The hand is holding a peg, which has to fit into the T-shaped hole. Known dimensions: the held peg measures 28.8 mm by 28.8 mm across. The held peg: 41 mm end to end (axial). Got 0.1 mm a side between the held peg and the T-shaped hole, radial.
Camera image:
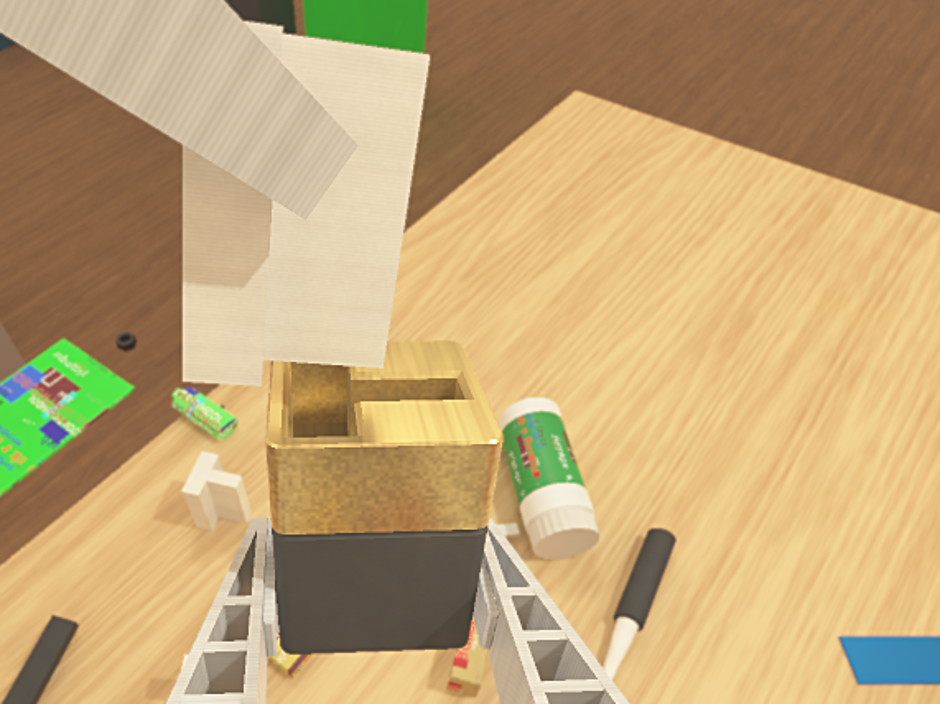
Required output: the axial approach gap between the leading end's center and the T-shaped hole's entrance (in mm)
8.5 mm
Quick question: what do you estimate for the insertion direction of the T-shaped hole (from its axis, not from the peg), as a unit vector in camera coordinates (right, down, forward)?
[-0.01, 0.81, 0.59]
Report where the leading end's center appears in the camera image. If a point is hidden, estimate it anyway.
(287, 352)
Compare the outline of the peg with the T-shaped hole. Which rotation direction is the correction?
Clockwise
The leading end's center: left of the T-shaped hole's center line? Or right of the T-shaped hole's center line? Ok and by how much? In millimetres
left, 14.2 mm
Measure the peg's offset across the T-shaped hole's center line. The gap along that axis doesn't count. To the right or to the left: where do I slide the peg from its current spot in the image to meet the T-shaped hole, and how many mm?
To the right, 14.2 mm
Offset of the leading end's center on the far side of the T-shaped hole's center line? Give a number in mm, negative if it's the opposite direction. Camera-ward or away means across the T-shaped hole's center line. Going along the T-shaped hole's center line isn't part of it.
-5.1
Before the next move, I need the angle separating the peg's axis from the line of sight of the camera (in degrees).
71°
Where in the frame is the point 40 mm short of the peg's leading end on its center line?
(310, 46)
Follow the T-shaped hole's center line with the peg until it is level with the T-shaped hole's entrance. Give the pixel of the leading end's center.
(289, 401)
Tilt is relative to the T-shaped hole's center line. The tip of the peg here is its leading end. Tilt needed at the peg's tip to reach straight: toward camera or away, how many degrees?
Away, 7°
